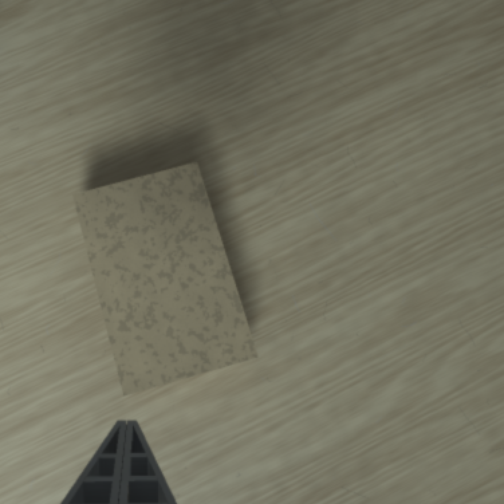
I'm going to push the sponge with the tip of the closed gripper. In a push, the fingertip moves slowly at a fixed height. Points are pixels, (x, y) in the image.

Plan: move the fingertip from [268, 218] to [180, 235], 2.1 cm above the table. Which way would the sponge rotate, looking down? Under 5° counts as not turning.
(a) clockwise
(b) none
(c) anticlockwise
c
